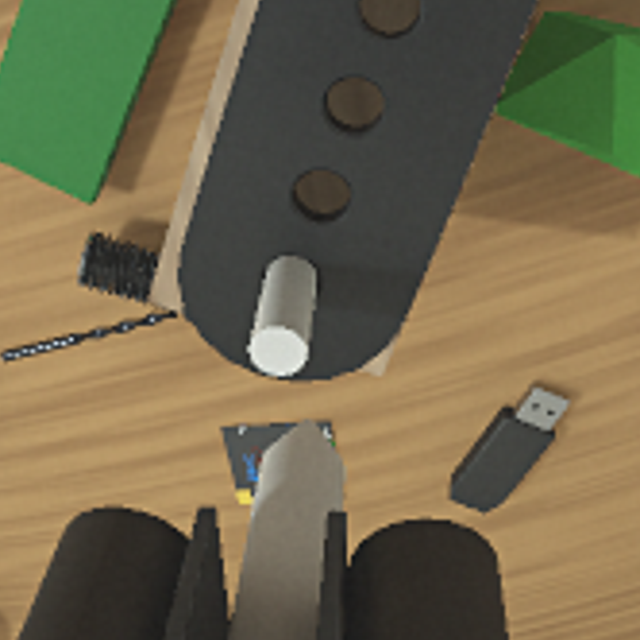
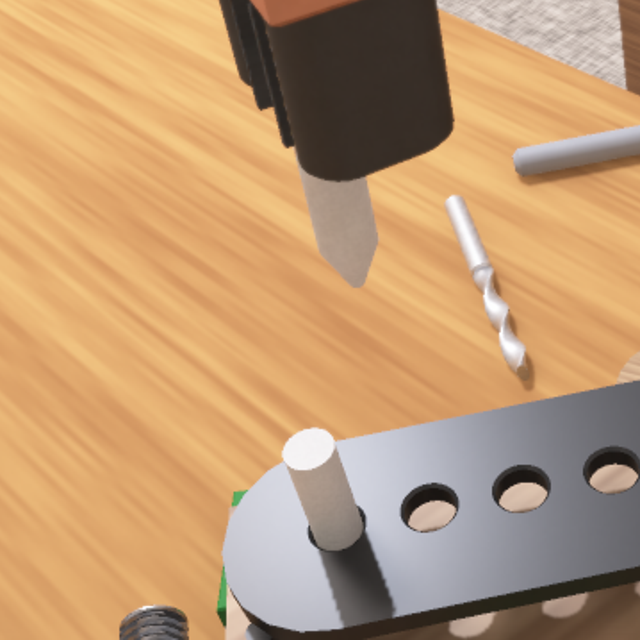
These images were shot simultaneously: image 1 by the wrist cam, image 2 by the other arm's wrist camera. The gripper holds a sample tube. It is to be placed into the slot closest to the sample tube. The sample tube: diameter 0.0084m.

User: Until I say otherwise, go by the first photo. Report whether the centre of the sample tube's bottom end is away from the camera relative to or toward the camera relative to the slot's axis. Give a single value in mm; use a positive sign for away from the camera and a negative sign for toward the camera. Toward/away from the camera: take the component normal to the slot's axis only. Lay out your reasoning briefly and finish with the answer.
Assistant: The first photo: tip at (308, 427), slot at (321, 198)
The second photo: tip at (357, 282), slot at (429, 507)
Let g be the gap along the axis, d the offset away from the first photo's camera, and s the offset to the right in the first photo
s ≈ 2.3 mm
In the first photo it looks 24.6 mm out along the axis: 0.42 g + 0.91 d - 0.02 s = 24.6
In the second photo it looks 32.9 mm out along the axis: 0.62 g - 0.05 d - 0.78 s = 32.9
Solving: g = 56.1 mm, d = 1.2 mm
So: 1.2

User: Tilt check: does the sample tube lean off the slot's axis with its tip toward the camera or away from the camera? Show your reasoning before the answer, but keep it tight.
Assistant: If it were straight, the sample tube would be seen about 38° from end-on
It's seen about 35° from end-on
Its rear end leans 38 - 35 = 3° toward the camera, so its tip points away from the camera
So: away

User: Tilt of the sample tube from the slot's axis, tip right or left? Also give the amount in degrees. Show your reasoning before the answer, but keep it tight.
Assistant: Tip at (308, 427)
20 mm back along its center line: (292, 550)
If it were straight, that would be at (293, 558)
The difference has a component of 1.9 px left
At about 11.14 px/mm, that's 1.9 / 11.14 = 0.2 mm
Its rear end leans asin(0.2 / 20) = 1° that way, so its tip points right
So: 1° right

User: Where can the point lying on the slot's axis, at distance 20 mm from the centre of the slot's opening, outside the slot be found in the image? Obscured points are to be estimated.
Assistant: (312, 258)

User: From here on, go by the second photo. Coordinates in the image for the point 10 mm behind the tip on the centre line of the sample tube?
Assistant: (345, 229)

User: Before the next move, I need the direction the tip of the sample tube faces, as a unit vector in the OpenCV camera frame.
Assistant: [0.07, 0.77, 0.64]

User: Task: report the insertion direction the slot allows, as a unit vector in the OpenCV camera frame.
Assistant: [0.12, 0.75, 0.65]

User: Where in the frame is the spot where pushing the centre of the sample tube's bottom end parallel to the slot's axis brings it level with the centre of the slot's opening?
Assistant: (427, 519)

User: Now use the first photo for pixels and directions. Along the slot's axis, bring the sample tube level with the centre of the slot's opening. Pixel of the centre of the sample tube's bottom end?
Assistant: (335, 206)
